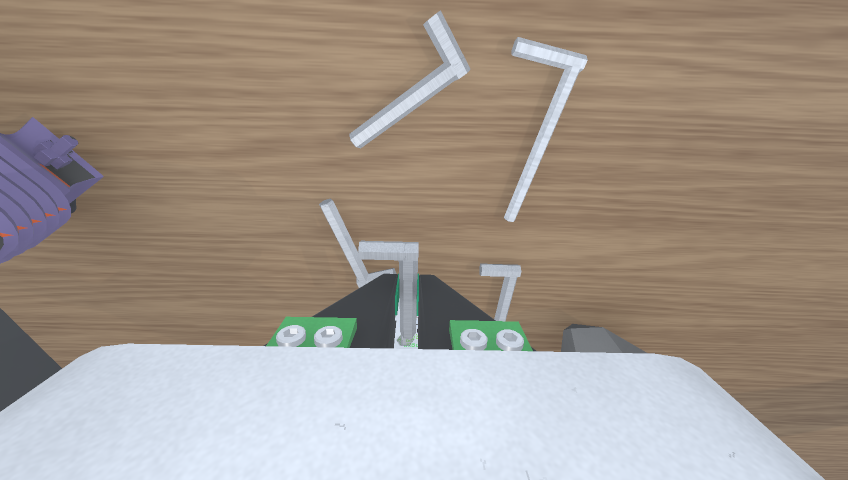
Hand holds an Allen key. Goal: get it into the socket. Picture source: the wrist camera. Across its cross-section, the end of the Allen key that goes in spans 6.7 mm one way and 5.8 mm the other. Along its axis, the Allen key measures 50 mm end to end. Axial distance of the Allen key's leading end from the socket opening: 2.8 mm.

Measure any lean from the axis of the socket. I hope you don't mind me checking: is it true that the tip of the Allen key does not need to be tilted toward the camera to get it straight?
No
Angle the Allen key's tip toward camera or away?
toward
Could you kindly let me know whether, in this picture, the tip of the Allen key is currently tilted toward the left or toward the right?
The tip is tilted toward the left.
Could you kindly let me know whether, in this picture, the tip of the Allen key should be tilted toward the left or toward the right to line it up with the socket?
The tip should be tilted toward the right.
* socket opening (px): (405, 338)
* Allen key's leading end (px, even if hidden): (408, 333)
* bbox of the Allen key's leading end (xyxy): [401, 328, 414, 338]
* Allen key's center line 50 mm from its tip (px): (408, 243)
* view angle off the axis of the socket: 39 deg
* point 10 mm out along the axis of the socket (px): (403, 322)
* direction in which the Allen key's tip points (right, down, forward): [-0.03, 0.79, 0.62]
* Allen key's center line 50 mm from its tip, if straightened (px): (399, 236)
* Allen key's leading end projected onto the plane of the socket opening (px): (408, 337)
